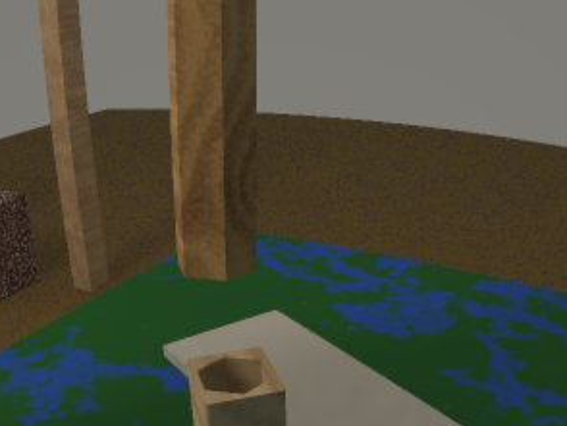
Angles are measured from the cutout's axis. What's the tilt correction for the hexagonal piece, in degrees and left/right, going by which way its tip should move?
2° right

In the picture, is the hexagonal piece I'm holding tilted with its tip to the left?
Yes

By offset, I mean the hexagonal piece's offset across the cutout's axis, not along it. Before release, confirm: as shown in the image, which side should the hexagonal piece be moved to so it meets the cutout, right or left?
Right

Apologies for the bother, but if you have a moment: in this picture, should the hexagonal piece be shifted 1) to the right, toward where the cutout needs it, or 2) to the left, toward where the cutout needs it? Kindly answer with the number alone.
1
